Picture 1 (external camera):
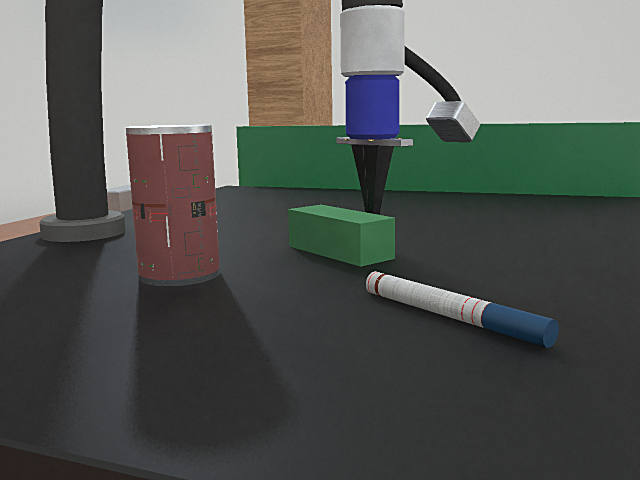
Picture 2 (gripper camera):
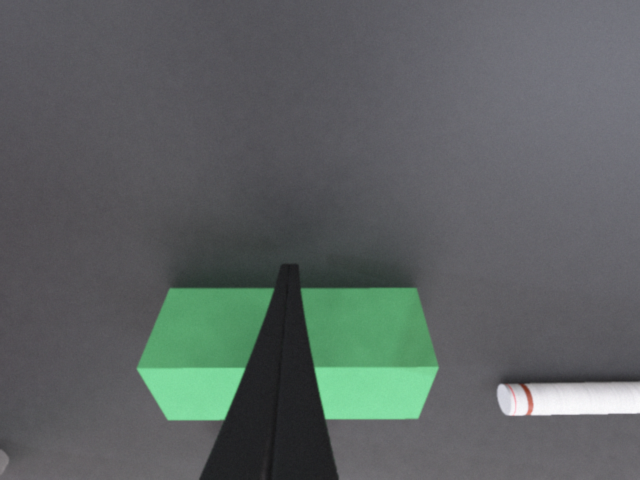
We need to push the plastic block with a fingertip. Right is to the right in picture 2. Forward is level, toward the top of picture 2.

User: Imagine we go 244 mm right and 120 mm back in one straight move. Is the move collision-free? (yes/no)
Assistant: no
